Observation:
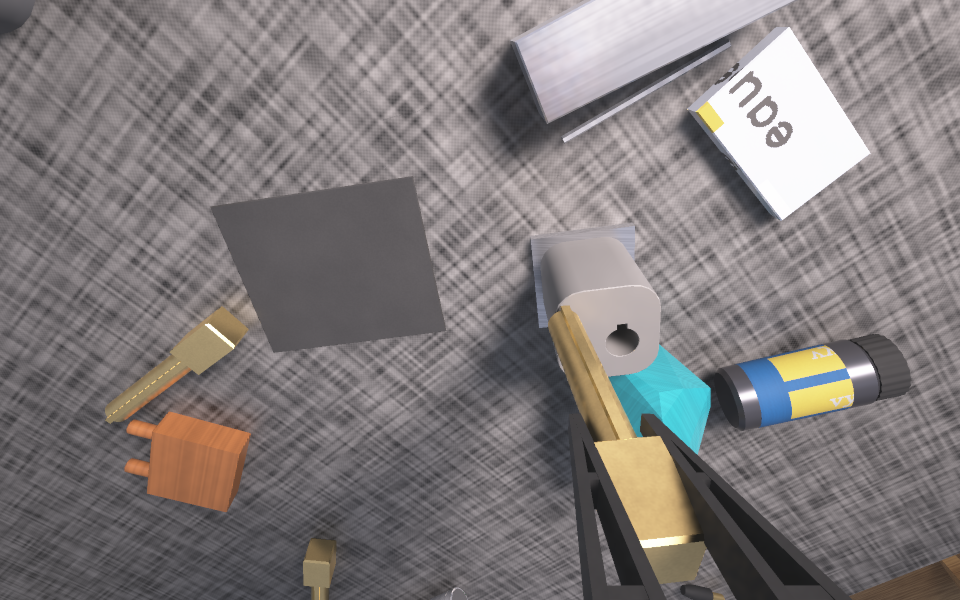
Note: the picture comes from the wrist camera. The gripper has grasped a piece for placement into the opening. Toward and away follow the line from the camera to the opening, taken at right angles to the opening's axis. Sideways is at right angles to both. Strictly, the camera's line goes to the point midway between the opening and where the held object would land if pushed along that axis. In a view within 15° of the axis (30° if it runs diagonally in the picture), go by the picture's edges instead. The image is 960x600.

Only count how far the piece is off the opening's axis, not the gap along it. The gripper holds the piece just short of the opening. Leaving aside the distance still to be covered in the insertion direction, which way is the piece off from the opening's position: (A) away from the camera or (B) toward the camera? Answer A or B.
B
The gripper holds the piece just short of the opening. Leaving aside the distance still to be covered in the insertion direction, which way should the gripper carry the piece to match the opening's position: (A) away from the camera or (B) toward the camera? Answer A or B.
A
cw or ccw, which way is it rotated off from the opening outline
cw
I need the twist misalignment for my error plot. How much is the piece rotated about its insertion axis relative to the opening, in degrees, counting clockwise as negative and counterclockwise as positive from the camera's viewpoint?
-6°
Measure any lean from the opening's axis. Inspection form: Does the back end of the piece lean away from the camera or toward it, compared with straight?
The back end leans 4° away from the camera.
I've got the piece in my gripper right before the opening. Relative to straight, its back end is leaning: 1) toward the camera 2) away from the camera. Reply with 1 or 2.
2
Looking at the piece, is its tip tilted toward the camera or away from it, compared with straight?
toward
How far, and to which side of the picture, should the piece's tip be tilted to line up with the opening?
4° to the right
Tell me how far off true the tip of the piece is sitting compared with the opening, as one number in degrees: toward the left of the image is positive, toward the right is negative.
4°
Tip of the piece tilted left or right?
Left
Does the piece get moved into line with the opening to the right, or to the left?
right
